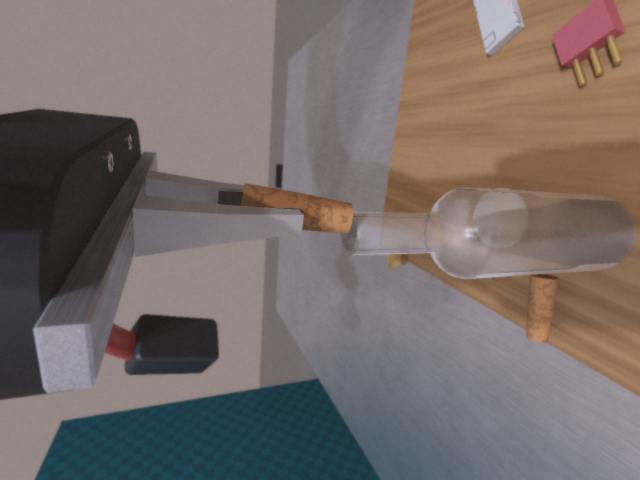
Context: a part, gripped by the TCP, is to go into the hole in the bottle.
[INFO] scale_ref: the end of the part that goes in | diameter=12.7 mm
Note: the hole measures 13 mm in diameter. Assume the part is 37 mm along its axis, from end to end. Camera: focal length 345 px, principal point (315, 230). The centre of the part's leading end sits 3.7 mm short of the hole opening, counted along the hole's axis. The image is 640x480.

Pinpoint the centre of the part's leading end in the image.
(348, 218)

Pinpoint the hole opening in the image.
(348, 233)

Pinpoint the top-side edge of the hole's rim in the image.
(348, 216)

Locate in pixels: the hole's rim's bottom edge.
(348, 250)

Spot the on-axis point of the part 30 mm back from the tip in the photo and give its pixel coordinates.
(263, 206)

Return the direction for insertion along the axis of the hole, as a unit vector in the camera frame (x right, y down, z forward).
[0.93, 0.00, 0.36]

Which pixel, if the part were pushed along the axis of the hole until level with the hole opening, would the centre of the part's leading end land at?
(357, 218)

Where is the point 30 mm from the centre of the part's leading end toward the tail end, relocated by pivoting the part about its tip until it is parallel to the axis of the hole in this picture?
(264, 217)

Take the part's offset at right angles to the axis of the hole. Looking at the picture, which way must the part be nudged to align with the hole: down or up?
Down

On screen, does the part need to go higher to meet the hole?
No

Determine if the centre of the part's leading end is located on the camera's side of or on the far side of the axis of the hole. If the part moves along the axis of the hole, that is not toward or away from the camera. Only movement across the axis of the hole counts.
camera's side

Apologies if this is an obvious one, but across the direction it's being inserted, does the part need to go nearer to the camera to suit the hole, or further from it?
further

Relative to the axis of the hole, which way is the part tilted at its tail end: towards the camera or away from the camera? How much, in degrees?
away, 11.2 degrees

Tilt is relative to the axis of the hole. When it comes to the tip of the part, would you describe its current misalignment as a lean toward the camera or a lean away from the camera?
Toward

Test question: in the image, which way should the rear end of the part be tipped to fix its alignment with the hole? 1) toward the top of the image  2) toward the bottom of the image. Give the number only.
2

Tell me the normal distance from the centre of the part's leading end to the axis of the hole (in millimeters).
9.0 mm
